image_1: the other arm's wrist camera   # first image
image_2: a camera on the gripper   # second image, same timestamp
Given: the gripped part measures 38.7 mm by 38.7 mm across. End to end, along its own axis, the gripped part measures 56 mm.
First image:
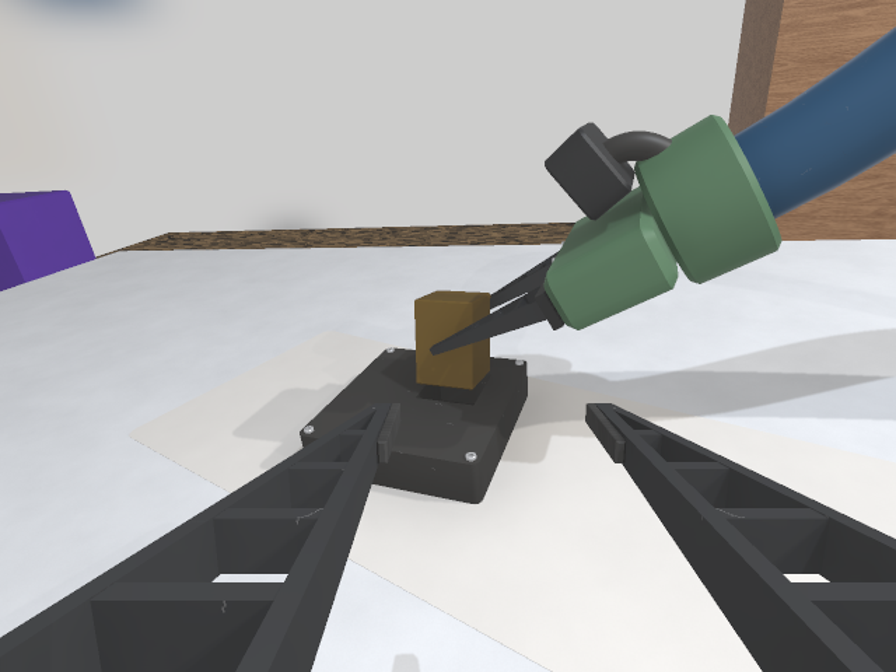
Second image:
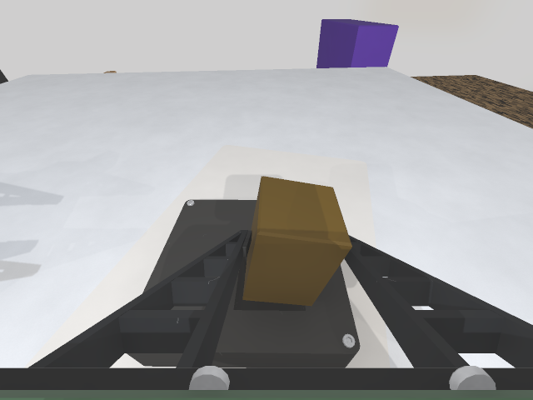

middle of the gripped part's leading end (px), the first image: [454, 377]
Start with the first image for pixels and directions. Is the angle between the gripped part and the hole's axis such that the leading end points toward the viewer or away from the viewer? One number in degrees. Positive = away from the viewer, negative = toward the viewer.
-10
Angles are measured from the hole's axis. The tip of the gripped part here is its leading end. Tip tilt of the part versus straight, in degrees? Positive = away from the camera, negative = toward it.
-10°
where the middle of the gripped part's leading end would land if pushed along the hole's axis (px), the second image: [277, 275]
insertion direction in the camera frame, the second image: [0.00, 0.75, 0.66]
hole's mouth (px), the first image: [454, 385]
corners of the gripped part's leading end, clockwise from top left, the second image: [249, 244], [303, 251], [309, 304], [244, 299]
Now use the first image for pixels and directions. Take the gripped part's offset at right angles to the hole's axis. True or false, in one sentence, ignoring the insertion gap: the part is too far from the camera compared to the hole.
True, it is too far from the camera.
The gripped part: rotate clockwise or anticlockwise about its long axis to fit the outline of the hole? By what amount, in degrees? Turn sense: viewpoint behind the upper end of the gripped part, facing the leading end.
clockwise, 1 degree
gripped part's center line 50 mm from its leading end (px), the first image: [453, 305]
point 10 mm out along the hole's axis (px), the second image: [270, 268]
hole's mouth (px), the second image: [270, 277]
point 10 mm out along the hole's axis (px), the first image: [453, 372]
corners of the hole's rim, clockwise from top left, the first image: [438, 369], [491, 374], [473, 405], [415, 397]
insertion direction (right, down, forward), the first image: [0.08, 0.90, 0.43]
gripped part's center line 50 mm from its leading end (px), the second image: [298, 215]
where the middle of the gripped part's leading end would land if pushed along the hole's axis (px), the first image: [454, 382]
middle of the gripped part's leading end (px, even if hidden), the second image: [277, 272]
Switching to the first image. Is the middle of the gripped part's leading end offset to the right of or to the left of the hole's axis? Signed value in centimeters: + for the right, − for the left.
0.0
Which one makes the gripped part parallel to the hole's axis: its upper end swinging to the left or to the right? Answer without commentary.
left
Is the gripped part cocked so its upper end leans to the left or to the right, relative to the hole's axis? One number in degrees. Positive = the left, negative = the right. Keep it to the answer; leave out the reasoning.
-4
